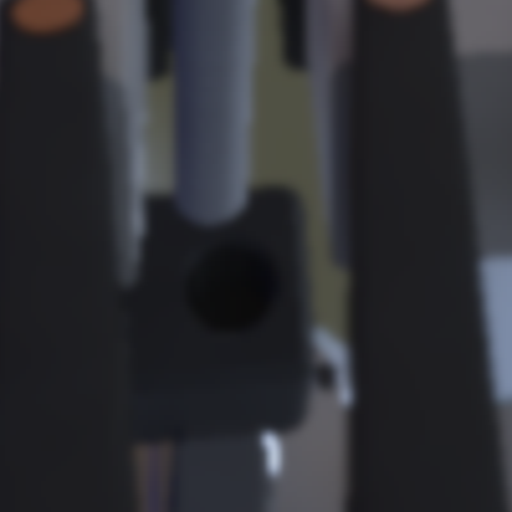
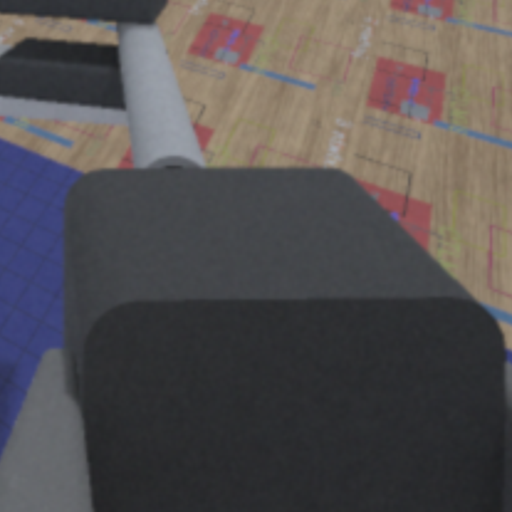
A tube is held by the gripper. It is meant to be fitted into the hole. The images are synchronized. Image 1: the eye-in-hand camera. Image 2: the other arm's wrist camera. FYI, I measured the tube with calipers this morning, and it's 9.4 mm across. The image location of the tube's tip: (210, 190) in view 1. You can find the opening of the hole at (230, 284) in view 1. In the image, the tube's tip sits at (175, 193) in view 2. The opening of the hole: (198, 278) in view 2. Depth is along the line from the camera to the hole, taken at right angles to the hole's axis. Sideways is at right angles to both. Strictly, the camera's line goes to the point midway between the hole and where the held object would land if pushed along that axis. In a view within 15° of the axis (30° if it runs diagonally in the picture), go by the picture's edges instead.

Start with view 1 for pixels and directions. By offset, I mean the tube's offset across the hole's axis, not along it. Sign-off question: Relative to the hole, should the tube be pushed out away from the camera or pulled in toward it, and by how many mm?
In toward the camera, 3 mm
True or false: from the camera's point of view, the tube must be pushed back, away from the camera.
False
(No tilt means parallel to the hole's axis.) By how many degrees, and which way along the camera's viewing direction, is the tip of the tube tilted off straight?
6° toward the camera
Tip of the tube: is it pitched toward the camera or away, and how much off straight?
Toward, 6°
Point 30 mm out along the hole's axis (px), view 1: (234, 178)
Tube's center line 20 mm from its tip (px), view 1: (212, 94)
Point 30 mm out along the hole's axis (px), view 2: (141, 141)
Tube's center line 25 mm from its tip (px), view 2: (156, 114)
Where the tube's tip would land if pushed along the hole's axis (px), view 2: (227, 308)
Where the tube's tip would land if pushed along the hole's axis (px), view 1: (209, 265)
